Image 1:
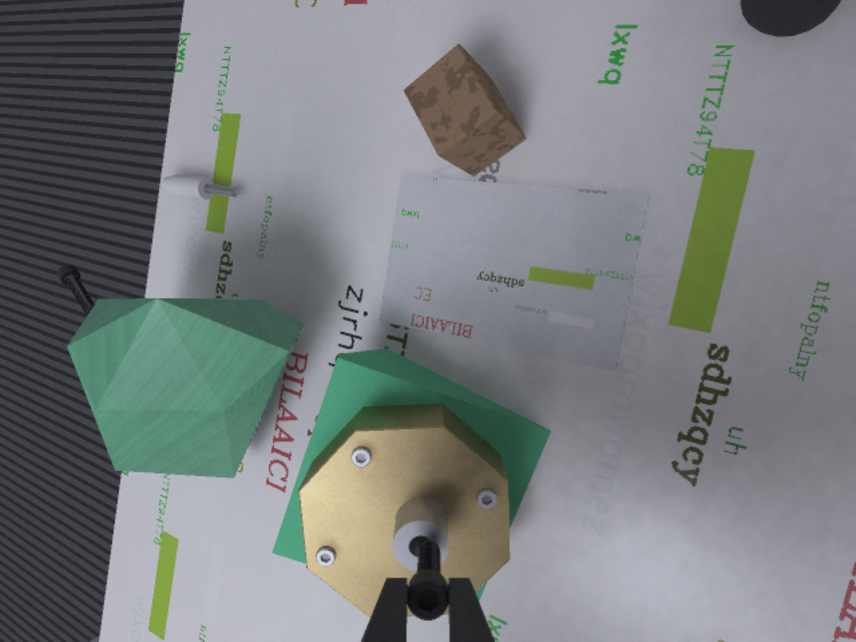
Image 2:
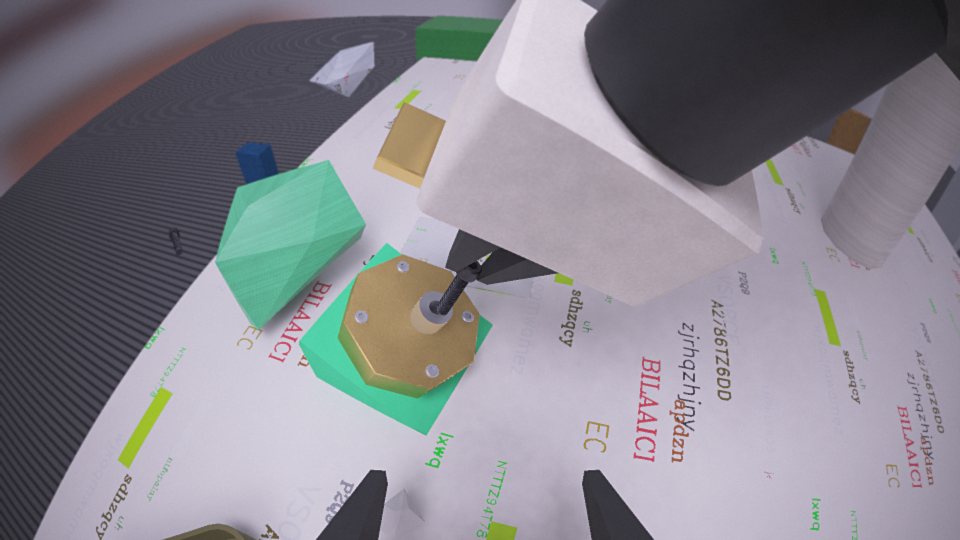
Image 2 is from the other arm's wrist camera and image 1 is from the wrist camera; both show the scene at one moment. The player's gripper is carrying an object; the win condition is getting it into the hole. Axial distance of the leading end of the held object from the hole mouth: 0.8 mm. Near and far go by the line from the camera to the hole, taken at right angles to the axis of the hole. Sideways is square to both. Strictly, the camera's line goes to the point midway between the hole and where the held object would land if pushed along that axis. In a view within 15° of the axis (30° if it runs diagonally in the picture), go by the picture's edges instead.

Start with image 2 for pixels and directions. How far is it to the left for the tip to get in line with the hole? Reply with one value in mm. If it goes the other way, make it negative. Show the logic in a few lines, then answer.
Tip at (441, 310), hole at (436, 307)
Gap along the axis ≈ 0.8 mm
Pushed straight in, it lands at (441, 311)
Its miss has a component of 5.9 px to the right
Scale that way ≈ 2.31 px/mm
Offset = 5.9 / 2.31 = 2.6 mm
Answer: 2.6
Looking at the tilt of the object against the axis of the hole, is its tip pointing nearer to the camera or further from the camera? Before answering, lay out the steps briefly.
If it were straight, the object would be seen about 32° from end-on
It's seen about 45° from end-on
Its rear end leans 45 - 32 = 13° further from the camera, so its tip points nearer to the camera
Answer: Nearer
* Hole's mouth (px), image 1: (420, 546)
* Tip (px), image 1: (429, 551)
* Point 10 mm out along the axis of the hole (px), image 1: (420, 569)
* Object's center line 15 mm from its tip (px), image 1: (428, 573)
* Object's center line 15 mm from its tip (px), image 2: (456, 288)
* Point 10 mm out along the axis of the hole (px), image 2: (444, 297)
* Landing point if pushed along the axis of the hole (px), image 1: (429, 549)
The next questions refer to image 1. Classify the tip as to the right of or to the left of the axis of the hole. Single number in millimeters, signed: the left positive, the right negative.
-2.4
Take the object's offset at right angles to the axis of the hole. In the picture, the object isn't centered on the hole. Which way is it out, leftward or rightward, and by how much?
Rightward, 2.4 mm
